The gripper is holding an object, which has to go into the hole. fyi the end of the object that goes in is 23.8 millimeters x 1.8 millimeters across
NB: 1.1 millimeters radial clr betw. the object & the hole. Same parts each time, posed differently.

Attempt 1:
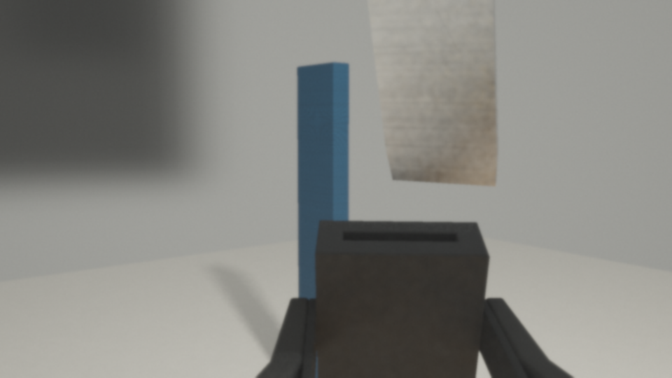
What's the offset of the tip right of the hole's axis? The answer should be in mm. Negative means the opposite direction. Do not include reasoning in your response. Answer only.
9
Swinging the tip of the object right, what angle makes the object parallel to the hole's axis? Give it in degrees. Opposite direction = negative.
-8
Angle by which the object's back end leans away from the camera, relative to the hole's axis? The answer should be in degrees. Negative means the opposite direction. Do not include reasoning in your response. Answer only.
-5
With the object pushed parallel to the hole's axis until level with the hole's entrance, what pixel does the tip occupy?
(438, 237)

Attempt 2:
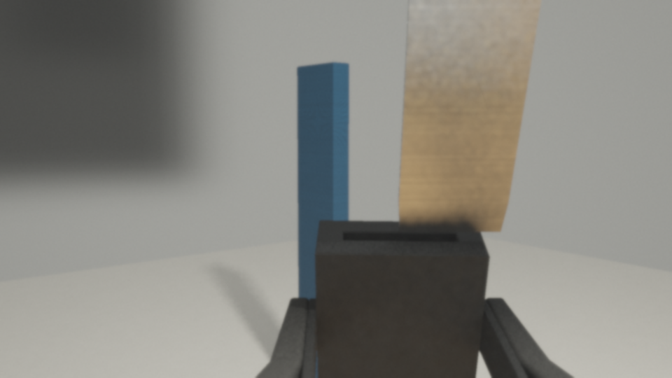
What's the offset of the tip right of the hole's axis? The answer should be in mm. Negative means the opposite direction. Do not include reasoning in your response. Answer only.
11
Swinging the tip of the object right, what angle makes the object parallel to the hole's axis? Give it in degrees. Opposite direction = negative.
1
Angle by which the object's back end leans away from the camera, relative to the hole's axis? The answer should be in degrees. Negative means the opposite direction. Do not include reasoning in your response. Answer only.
-6
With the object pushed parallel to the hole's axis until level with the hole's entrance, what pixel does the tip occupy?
(449, 236)

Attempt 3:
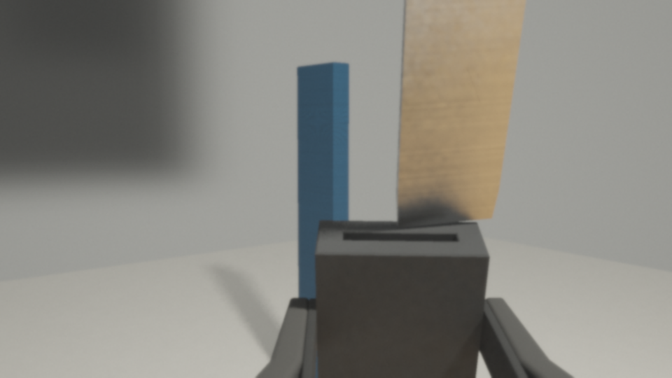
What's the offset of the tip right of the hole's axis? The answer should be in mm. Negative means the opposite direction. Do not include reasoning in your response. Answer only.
10
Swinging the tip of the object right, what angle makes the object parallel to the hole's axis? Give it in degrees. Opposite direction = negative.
1
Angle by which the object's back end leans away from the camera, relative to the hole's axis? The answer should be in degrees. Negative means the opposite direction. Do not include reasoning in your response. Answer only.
-6
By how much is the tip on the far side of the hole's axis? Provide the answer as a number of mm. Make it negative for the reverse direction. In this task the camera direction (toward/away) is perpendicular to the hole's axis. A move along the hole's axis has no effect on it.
7
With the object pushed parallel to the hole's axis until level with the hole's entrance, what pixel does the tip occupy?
(444, 225)

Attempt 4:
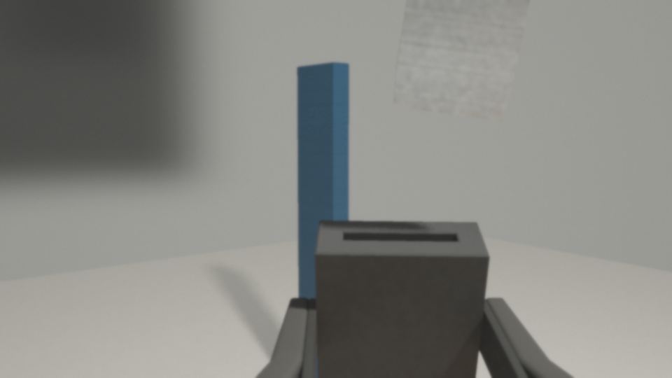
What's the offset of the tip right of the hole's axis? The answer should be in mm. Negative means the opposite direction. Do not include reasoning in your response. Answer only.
9
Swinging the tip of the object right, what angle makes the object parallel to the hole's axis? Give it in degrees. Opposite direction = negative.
6
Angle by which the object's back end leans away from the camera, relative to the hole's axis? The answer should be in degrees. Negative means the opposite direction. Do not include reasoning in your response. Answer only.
10
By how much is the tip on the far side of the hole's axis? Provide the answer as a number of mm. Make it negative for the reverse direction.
2
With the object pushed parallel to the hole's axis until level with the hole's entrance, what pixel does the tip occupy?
(438, 234)

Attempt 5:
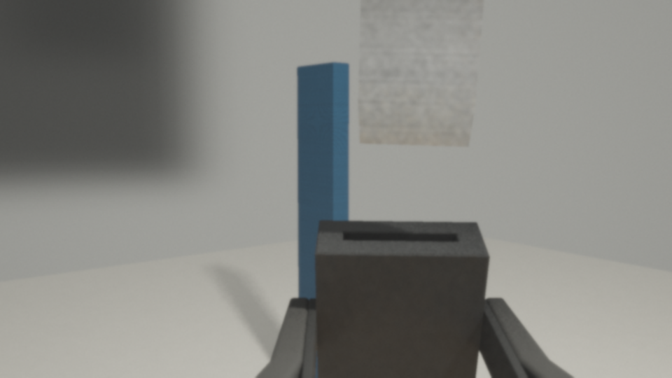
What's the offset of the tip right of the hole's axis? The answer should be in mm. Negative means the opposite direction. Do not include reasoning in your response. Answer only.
2
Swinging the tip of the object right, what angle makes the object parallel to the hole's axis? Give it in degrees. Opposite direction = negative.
0
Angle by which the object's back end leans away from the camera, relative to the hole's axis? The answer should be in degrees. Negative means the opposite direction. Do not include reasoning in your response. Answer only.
7
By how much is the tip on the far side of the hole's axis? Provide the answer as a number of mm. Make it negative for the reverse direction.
-1
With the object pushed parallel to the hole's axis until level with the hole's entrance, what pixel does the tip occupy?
(409, 238)

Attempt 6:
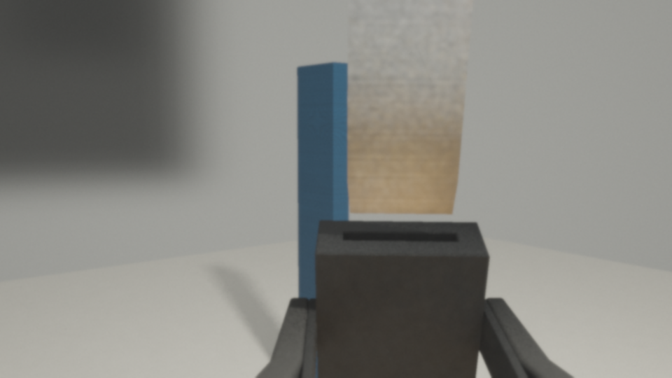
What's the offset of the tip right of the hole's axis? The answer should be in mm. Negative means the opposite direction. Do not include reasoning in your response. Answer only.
0
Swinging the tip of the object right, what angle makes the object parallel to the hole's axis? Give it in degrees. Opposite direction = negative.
0
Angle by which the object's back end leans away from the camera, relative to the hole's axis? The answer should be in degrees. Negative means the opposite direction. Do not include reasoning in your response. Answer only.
0
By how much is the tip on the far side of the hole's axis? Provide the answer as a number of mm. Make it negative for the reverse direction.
0
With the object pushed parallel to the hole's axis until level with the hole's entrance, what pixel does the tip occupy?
(399, 236)

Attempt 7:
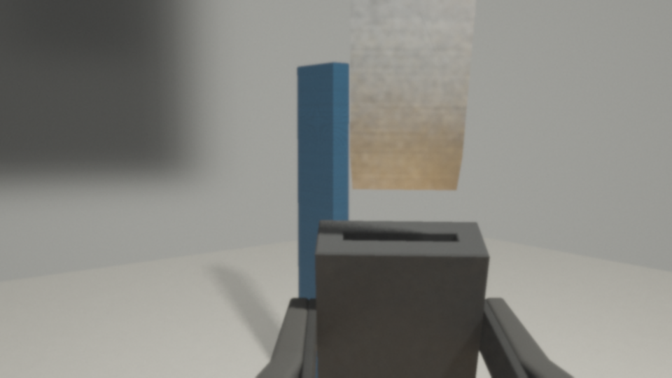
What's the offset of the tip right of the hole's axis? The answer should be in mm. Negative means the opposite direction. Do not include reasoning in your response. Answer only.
1
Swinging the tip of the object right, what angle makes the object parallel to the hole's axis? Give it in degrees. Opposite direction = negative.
0
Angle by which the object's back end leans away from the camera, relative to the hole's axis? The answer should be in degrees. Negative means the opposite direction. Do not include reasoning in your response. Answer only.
0
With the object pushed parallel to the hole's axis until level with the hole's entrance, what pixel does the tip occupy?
(402, 236)

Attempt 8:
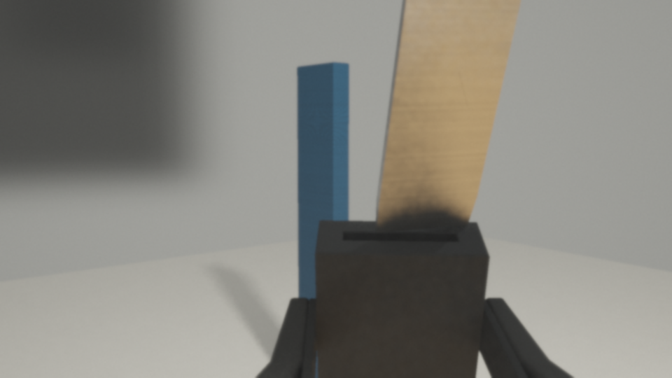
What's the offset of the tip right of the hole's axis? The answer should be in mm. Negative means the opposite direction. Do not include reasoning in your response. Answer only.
5
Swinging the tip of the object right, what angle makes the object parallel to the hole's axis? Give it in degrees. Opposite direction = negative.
6
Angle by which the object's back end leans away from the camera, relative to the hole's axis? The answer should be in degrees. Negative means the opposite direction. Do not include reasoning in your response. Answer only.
-4
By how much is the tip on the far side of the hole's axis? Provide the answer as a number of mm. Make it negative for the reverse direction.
3
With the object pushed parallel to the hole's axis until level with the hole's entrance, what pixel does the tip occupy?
(422, 231)
